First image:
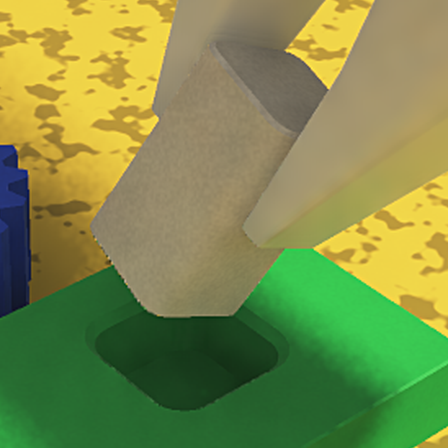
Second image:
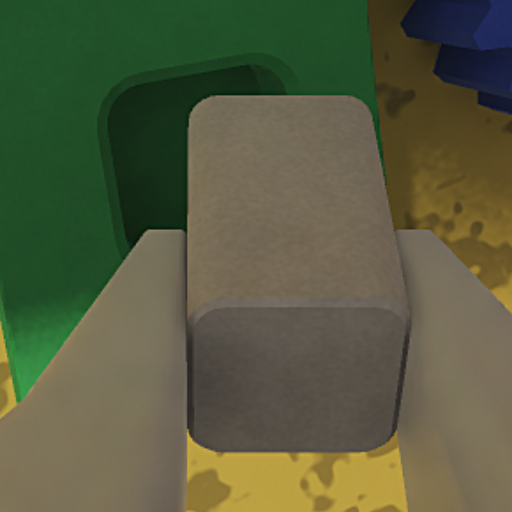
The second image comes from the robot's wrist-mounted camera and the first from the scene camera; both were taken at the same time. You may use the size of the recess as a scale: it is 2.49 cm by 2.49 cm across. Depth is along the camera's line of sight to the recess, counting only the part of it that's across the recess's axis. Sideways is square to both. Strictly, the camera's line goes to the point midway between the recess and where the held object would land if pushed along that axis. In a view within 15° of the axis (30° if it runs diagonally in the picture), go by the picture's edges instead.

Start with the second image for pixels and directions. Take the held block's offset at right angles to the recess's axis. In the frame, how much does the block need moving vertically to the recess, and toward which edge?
5 mm, toward the bottom edge

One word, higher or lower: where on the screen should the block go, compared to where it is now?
lower

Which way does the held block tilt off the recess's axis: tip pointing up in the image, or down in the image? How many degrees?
Up, 28.7°

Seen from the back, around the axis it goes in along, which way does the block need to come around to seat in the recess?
Counterclockwise

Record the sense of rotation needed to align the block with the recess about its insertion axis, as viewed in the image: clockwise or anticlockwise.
anticlockwise

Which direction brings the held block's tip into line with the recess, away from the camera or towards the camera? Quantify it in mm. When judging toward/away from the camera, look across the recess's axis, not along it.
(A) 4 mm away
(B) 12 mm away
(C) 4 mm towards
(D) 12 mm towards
C

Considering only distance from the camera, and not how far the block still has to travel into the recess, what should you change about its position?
Move it closer to the camera
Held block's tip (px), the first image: (161, 270)
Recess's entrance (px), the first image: (186, 341)
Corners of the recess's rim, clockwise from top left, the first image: (82, 333), (193, 278), (292, 350), (178, 412)
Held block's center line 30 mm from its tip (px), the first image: (261, 130)
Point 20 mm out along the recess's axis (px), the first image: (192, 244)
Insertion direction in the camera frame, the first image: [0.02, 0.78, 0.63]
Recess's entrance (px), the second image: (209, 168)
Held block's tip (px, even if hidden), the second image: (277, 167)
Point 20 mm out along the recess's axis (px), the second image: (253, 197)
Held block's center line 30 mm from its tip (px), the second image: (291, 330)
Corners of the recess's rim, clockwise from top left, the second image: (103, 92), (286, 59), (308, 238), (133, 275)
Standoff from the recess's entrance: 12 mm
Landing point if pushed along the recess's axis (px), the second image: (250, 152)
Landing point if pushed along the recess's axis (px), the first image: (159, 326)

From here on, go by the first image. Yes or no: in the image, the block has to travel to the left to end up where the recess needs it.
No
